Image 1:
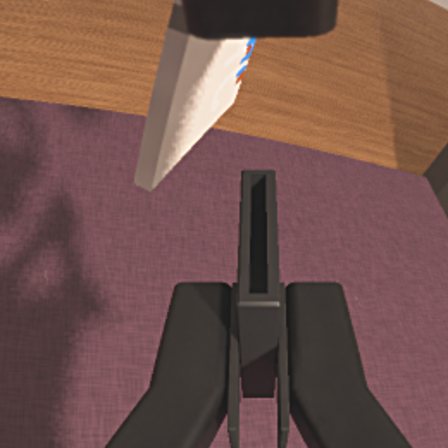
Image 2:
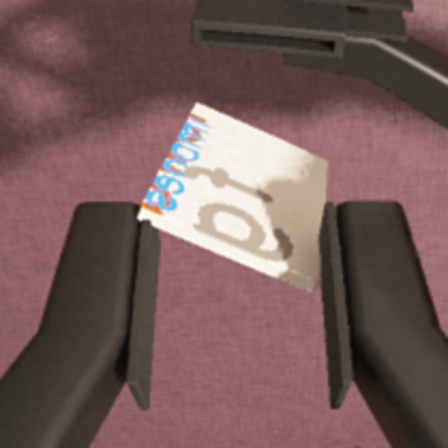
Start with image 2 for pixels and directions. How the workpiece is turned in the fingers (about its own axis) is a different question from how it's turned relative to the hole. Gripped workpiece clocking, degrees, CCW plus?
-22°

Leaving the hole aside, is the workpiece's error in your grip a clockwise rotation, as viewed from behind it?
Yes

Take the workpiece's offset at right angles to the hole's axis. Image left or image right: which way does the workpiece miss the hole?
Image right

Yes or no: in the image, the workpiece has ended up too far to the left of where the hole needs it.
No

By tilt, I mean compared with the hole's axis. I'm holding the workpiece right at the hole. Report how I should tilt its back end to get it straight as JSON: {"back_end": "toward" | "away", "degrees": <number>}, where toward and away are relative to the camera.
{"back_end": "away", "degrees": 18}

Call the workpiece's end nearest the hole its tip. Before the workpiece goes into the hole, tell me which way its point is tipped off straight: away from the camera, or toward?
Away

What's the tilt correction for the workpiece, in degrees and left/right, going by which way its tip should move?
3° left

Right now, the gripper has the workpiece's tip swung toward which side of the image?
Right

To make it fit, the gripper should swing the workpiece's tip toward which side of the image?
Left

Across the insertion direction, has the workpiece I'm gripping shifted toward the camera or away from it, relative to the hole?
It has shifted away from the camera.

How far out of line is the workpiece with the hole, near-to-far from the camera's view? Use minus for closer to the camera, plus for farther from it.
+8.0 mm

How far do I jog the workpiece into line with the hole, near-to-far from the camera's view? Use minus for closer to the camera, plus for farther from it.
-8.0 mm

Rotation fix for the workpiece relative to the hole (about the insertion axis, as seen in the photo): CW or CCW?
CCW
